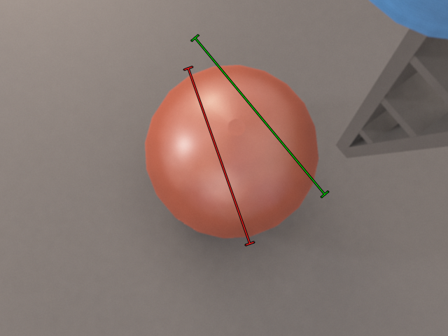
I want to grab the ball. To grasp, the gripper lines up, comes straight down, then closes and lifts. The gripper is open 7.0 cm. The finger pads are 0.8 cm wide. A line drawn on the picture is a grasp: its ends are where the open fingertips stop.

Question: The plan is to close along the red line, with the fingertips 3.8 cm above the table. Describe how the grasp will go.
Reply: It's held firmly, and lifts cleanly.
